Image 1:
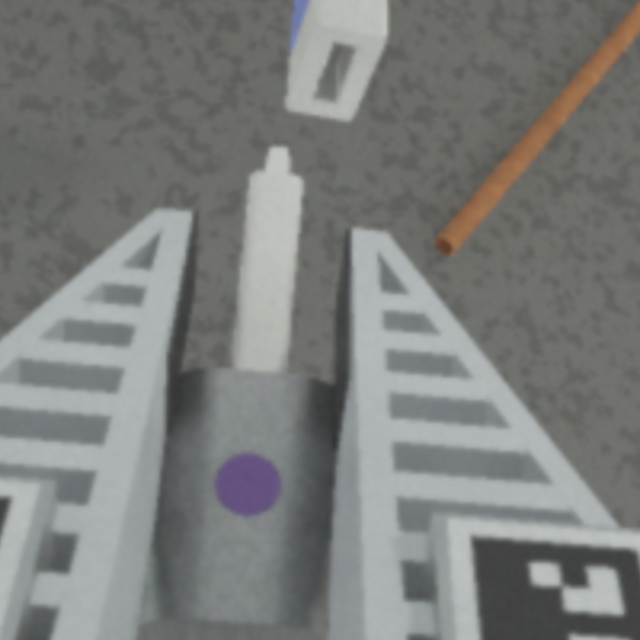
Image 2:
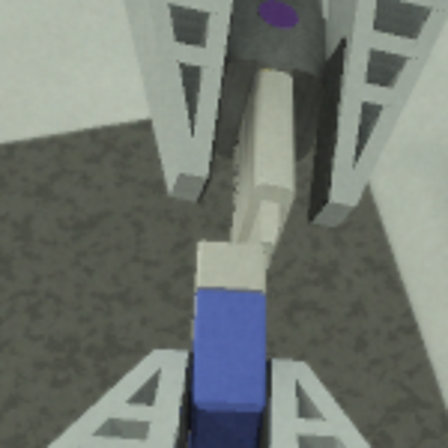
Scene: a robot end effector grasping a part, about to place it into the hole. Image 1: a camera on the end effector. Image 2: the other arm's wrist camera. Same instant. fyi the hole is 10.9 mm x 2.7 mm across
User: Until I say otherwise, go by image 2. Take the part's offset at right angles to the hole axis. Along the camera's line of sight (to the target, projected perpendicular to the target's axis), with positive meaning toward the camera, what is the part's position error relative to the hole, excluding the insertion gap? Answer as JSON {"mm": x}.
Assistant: {"mm": -6}
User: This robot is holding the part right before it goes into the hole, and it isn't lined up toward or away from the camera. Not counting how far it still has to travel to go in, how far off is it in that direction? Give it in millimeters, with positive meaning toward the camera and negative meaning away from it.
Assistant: -6 mm
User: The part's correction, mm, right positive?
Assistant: -4 mm
